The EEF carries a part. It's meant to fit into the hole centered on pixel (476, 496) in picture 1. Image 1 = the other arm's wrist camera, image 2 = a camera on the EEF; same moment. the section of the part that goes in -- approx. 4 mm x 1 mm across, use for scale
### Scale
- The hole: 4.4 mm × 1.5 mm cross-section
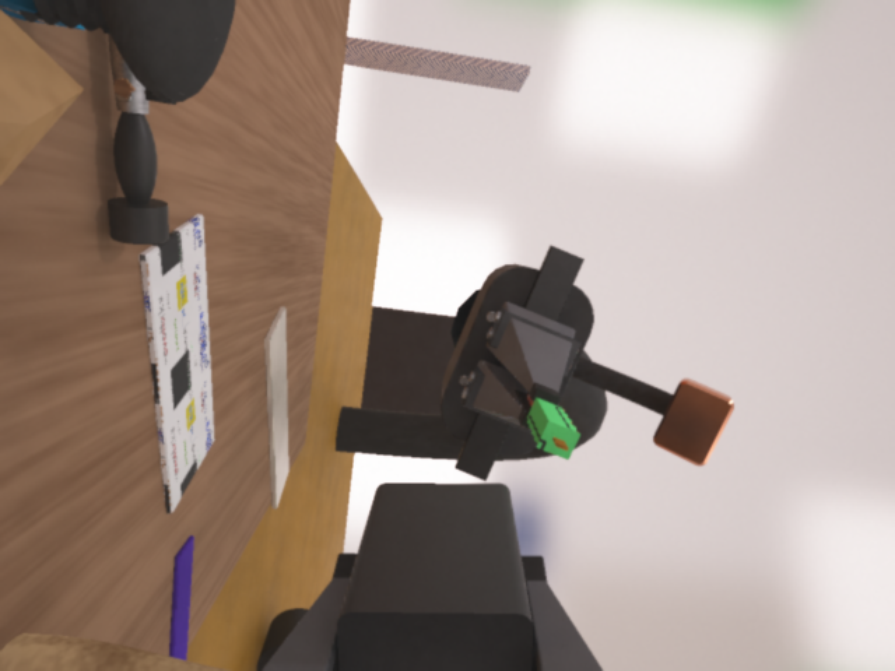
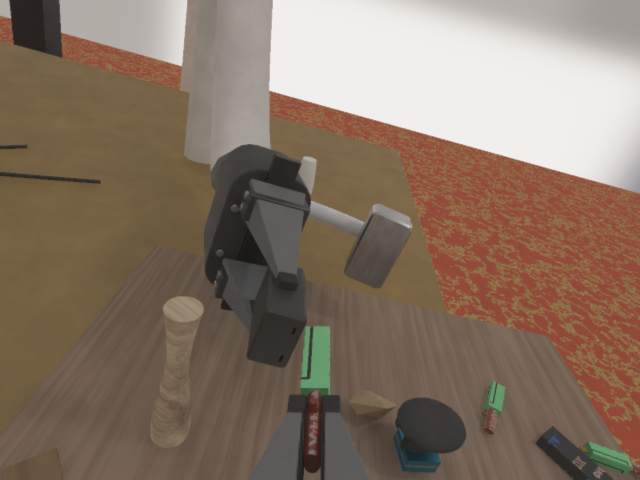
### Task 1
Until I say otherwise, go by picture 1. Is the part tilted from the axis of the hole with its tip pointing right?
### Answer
Yes

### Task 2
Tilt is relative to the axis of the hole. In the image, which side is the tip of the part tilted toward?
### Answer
Right

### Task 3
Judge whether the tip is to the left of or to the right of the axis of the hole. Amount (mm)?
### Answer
24.7 mm right

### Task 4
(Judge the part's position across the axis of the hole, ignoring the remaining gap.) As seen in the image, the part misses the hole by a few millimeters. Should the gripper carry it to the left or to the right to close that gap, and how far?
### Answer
To the left, 24.7 mm

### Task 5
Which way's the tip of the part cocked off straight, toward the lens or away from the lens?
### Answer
Toward

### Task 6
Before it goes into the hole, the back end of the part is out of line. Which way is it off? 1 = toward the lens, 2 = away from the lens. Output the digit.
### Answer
2

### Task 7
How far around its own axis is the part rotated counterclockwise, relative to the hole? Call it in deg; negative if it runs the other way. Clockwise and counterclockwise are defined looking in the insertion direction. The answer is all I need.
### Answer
+23
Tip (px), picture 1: (562, 447)
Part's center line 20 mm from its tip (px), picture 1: (550, 425)
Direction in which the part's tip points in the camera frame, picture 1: [-0.01, 0.14, -0.99]
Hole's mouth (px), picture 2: (293, 331)
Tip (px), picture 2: (318, 328)
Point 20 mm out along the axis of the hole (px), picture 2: (294, 362)
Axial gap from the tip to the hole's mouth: 27.7 mm
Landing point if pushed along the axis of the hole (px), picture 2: (314, 287)
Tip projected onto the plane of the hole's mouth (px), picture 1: (582, 496)

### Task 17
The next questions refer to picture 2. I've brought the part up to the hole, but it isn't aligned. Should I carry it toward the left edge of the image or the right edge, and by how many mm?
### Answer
The left edge, 10.0 mm

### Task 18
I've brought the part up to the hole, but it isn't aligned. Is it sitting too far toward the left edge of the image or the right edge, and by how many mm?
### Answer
The right edge, 10.0 mm
